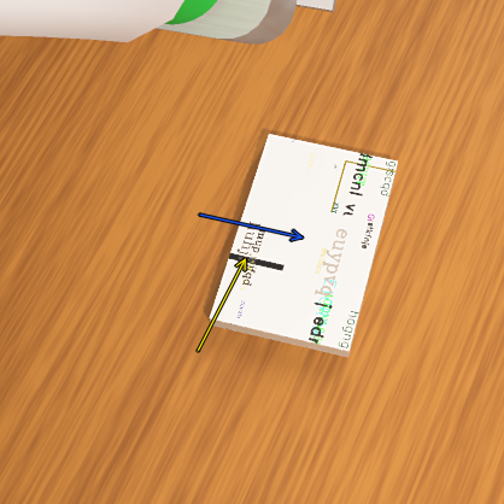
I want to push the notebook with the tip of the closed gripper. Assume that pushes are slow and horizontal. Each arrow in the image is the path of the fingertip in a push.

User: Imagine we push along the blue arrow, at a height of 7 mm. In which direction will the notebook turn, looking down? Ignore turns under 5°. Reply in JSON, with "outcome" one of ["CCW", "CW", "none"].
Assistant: {"outcome": "none"}
